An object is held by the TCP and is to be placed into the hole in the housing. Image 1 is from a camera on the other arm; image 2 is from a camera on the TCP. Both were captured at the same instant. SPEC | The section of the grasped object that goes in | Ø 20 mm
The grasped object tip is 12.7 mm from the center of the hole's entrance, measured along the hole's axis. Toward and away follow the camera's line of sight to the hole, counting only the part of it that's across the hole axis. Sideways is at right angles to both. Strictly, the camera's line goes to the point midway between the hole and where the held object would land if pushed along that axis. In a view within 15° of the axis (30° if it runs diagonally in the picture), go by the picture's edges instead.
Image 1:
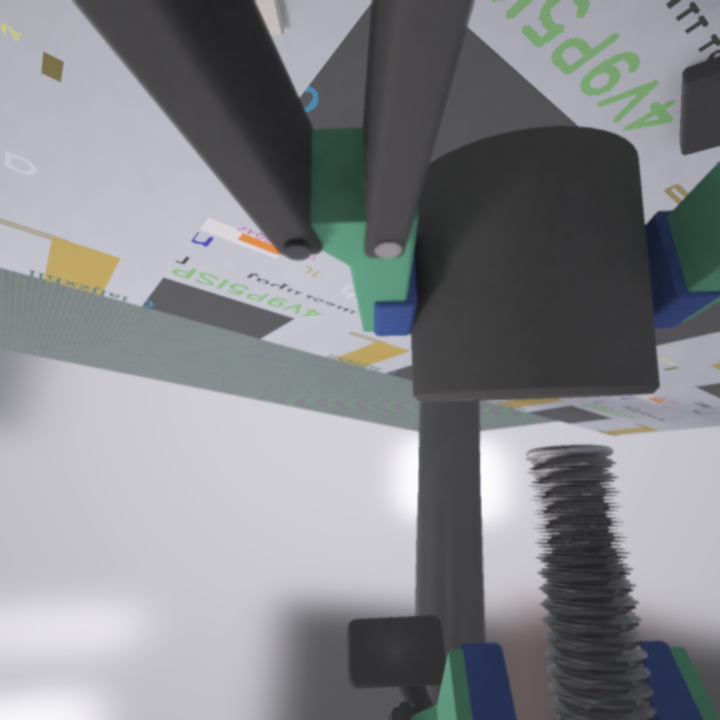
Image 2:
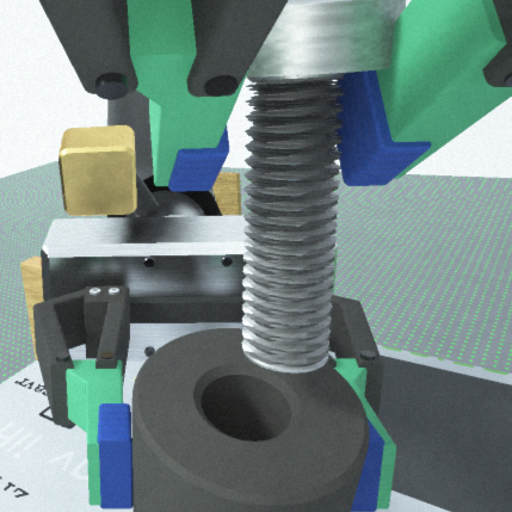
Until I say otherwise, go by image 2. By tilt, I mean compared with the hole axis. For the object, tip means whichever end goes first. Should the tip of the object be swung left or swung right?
It should be swung left.
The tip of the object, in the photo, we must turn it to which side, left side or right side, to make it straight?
left
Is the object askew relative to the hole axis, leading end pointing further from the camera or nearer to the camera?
Nearer
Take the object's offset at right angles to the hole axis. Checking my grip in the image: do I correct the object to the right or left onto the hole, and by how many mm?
Left, 7.1 mm
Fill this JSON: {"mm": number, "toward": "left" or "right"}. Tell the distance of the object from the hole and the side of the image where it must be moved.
{"mm": 7.1, "toward": "left"}
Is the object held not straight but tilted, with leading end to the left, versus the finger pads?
No
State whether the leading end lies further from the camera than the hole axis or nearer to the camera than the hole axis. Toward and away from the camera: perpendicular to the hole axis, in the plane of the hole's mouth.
Further
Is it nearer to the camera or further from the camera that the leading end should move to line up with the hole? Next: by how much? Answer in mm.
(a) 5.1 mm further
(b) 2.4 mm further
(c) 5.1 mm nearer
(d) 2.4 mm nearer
c
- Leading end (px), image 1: (568, 449)
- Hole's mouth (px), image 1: (525, 398)
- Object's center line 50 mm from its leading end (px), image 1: (599, 694)
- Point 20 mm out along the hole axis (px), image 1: (531, 480)
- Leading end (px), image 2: (284, 352)
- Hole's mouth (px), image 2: (246, 399)
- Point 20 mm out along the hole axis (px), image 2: (253, 336)
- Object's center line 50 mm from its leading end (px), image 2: (292, 143)
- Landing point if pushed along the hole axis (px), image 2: (278, 392)
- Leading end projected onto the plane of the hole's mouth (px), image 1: (564, 396)
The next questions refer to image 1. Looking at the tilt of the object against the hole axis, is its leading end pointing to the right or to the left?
Left
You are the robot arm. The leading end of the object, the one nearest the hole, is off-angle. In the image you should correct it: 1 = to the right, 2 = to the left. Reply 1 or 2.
1
